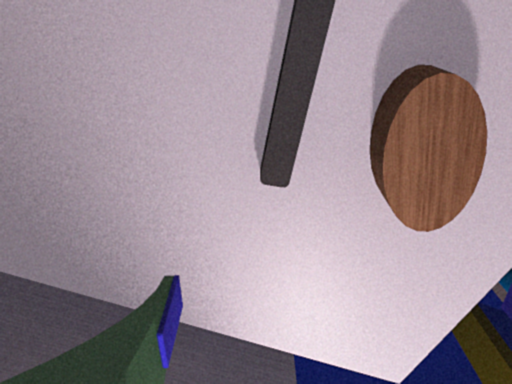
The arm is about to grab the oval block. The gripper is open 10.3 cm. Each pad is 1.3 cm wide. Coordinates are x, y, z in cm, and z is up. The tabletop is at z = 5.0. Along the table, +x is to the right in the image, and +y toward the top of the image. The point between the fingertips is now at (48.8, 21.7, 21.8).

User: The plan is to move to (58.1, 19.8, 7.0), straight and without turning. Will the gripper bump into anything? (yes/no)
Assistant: no

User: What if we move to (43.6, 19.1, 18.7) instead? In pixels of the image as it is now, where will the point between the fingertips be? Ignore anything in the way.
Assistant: (199, 283)

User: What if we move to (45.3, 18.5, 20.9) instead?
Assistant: (237, 334)

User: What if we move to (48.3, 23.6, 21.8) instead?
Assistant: (336, 240)

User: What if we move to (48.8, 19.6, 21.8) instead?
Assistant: (337, 335)

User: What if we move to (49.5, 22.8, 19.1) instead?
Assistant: (353, 214)

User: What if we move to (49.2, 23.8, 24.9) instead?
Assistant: (409, 320)

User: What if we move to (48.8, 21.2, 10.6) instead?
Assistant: (303, 162)
